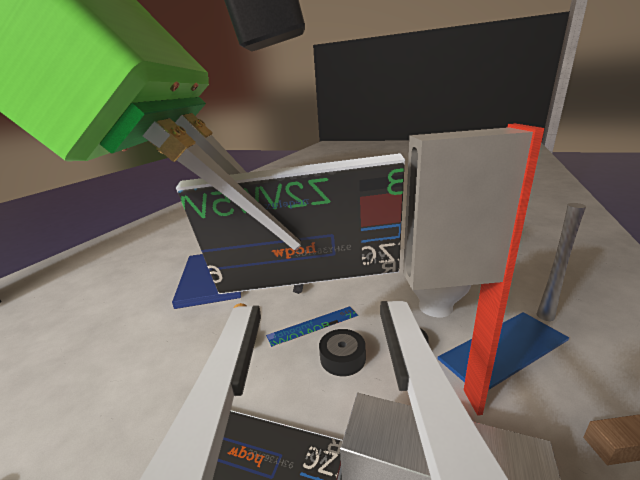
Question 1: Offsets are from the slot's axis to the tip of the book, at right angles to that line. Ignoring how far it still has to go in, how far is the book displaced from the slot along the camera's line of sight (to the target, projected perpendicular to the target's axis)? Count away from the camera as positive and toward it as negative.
+4 mm
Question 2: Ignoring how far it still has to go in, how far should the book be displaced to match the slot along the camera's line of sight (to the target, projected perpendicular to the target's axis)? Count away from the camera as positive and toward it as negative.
-4 mm
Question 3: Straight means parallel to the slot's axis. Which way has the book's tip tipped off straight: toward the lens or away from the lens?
Toward the lens, by 2°.
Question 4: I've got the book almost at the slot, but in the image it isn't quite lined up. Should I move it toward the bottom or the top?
top
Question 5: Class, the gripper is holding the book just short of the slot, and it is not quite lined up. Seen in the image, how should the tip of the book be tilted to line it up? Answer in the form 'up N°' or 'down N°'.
down 2°
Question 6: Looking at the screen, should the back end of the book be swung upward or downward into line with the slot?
upward
